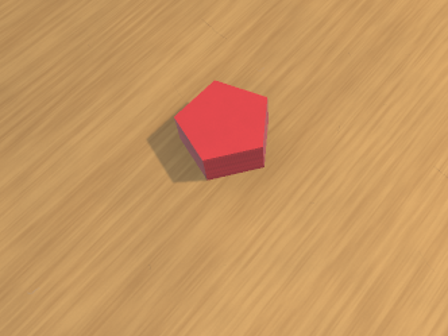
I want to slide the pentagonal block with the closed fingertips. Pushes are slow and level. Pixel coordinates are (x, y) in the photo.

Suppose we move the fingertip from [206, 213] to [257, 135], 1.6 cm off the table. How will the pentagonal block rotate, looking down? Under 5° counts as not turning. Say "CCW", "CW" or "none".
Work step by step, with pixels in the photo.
In the photo, it goes mostly up.
The center of mass is at [226, 130].
The push's line passes right of the center of mass.
Pushing up, right of the center of mass, turns it counterclockwise.
Answer: CCW
